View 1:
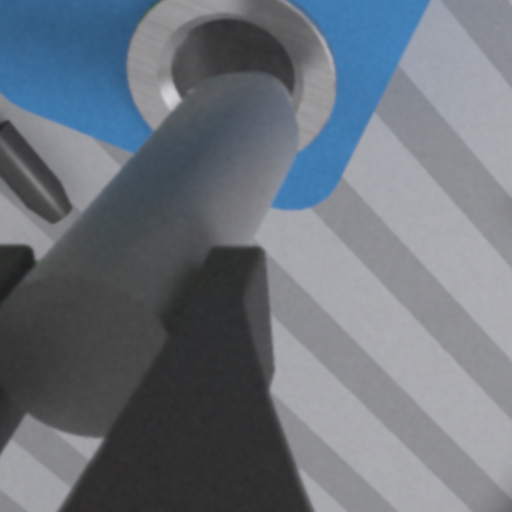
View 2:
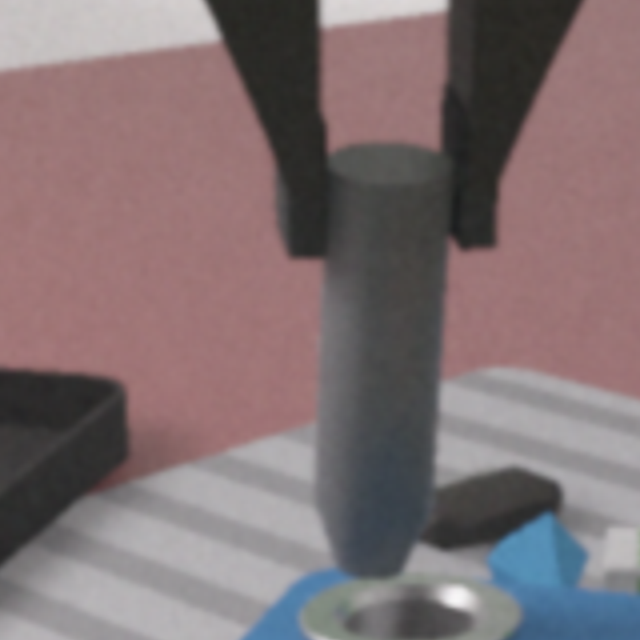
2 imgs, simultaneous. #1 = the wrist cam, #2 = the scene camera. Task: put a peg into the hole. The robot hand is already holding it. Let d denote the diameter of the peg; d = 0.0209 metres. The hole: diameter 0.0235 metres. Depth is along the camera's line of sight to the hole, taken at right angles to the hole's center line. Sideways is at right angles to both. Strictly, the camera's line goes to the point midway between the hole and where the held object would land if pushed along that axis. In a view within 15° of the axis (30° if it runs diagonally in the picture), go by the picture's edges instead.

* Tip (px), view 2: (370, 564)

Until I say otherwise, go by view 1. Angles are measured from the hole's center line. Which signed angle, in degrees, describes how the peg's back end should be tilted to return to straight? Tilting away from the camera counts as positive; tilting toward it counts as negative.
+4.3°

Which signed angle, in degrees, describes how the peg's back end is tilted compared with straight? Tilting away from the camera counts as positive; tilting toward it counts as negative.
-4.3°
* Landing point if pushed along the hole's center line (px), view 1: (267, 78)

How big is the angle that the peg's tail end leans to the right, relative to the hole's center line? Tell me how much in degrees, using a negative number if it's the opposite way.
-5.3

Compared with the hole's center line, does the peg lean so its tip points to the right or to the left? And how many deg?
5.3° right
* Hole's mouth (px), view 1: (230, 80)
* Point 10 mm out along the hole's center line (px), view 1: (217, 105)
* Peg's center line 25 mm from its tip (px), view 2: (376, 433)
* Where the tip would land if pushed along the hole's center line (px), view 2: (371, 616)
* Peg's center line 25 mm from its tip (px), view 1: (214, 165)

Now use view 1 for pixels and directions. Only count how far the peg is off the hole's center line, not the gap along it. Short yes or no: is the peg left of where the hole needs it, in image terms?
No

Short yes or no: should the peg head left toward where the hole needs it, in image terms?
Yes
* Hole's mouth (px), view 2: (410, 612)
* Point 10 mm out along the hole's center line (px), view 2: (410, 559)
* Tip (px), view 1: (257, 104)

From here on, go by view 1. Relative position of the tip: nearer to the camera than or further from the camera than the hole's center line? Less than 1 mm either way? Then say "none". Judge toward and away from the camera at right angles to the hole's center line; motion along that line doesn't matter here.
Nearer

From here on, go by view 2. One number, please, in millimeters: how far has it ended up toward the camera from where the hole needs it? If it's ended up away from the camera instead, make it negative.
+1.3 mm

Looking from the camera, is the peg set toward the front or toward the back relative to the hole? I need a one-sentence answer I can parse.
It is set toward the front.
